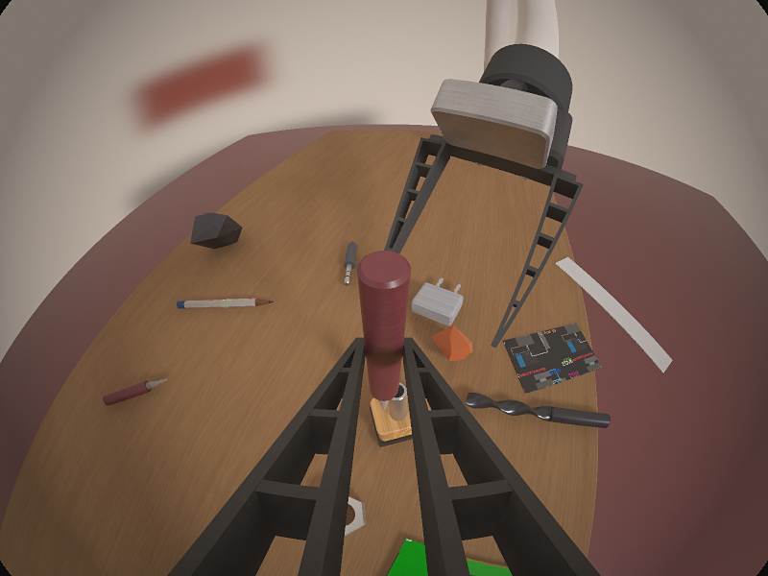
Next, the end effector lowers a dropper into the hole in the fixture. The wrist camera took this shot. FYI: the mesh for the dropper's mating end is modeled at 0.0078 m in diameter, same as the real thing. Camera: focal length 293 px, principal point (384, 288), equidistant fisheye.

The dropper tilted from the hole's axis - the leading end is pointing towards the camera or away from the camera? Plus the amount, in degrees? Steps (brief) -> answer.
Leading end at (384, 408)
50 mm back along its center line: (384, 366)
If it were straight, that would be at (373, 359)
The difference has a component of 8.6 px towards the camera
At about 2.32 px/mm, that's 8.6 / 2.32 = 3.7 mm
Its top leans asin(3.7 / 50) = 4° that way, so its leading end points away from the camera
=> 4° away

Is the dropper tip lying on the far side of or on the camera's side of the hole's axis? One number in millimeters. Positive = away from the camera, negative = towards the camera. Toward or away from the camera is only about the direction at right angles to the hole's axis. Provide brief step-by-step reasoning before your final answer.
Leading end at (384, 408), hole at (396, 390)
Gap along the axis ≈ 8.8 mm
Pushed straight in, it lands at (385, 414)
Its miss has a component of 21.9 px towards the camera
Scale that way ≈ 1.64 px/mm
Offset = 21.9 / 1.64 = 13.4 mm
=> -13.4

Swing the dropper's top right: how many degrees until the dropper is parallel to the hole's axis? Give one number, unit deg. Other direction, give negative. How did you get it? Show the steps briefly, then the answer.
Leading end at (384, 408)
50 mm back along its center line: (384, 366)
If it were straight, that would be at (373, 359)
The difference has a component of 9.0 px right
At about 2.73 px/mm, that's 9.0 / 2.73 = 3.3 mm
Its top leans asin(3.3 / 50) = 4° that way, so its leading end points left
=> -4
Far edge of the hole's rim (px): (395, 384)
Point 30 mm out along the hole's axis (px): (394, 364)
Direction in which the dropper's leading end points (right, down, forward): [0.00, 0.66, 0.75]
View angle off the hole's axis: 25°
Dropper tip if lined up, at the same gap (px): (395, 384)
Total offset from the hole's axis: 15.6 mm
